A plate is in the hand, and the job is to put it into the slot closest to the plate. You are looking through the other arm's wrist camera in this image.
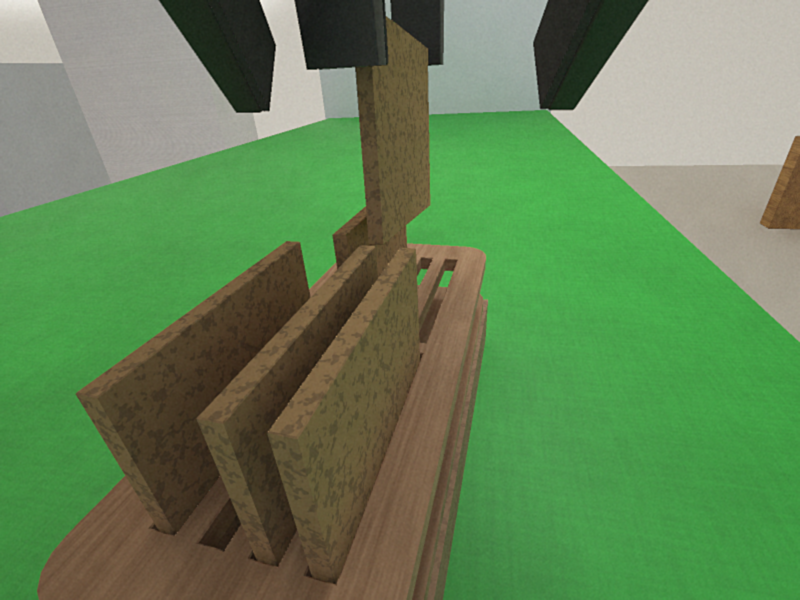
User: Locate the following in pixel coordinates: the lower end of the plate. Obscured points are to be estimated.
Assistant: (405, 221)
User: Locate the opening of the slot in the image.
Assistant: (409, 290)
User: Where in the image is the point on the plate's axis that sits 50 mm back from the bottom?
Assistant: (398, 42)
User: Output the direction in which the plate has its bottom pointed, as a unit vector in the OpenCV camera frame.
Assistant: [0.05, 0.92, 0.39]
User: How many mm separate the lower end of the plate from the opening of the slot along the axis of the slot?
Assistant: 25.9 mm
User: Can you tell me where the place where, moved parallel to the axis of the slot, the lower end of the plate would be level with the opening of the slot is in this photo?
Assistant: (408, 290)
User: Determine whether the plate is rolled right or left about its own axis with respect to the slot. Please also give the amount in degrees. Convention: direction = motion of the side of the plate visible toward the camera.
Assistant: 0°
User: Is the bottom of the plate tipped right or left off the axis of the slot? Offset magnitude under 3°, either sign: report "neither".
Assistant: neither
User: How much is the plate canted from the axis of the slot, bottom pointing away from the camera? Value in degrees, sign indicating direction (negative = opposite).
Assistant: -7
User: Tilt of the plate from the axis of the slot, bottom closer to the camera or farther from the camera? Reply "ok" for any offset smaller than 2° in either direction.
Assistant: Closer
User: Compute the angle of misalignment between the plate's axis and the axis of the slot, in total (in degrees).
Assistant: 7°
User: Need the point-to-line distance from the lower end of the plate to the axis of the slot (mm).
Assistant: 0.1 mm
